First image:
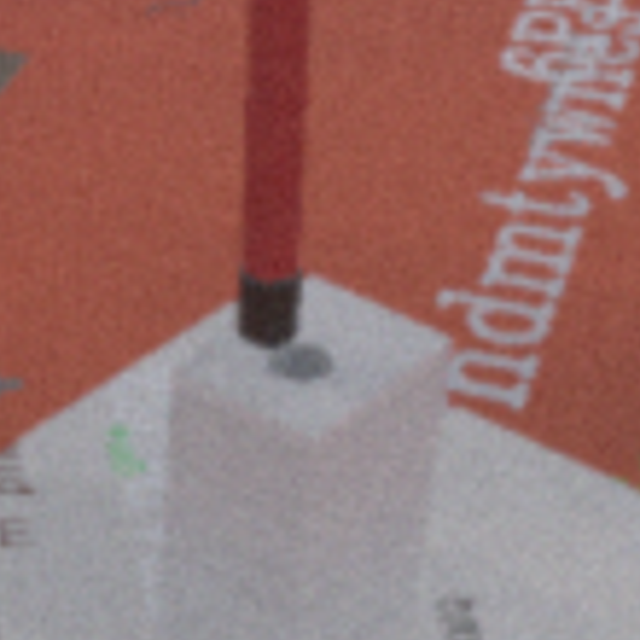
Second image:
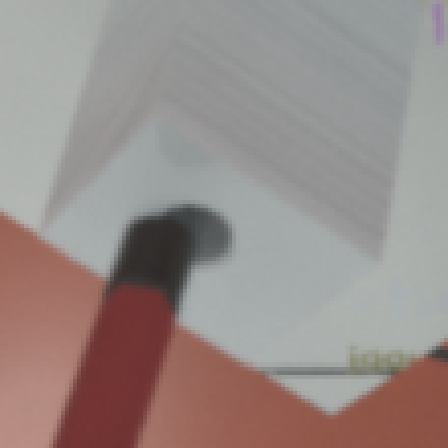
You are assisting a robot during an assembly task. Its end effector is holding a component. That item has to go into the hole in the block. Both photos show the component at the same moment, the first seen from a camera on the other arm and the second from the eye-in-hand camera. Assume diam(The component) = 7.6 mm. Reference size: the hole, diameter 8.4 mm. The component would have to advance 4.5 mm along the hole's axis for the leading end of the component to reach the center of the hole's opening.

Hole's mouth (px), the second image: (190, 238)

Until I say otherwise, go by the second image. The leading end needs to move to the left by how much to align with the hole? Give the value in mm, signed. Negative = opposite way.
-3

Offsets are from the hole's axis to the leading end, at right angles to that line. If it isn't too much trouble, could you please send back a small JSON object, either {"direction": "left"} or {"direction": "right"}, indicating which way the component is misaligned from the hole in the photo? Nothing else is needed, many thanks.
{"direction": "left"}
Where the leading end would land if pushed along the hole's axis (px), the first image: (265, 365)
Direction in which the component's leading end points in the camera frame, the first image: [0.09, 0.81, 0.57]
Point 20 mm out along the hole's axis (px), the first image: (314, 220)
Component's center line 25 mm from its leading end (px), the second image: (102, 420)
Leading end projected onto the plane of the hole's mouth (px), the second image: (170, 205)
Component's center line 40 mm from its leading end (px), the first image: (278, 48)
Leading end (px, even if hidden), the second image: (162, 237)
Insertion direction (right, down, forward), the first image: [0.04, 0.83, 0.55]
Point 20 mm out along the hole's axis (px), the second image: (154, 385)

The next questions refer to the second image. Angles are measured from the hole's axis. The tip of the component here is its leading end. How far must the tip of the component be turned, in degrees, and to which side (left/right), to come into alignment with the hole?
3 degrees, left

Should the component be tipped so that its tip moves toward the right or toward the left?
Its tip should move toward the left.

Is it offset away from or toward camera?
Toward
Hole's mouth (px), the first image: (300, 358)
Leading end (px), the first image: (267, 335)

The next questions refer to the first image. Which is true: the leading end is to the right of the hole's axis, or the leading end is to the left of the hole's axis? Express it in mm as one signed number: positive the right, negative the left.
-4

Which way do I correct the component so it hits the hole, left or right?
right

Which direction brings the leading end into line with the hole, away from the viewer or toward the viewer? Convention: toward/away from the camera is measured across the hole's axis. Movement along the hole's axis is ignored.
Away
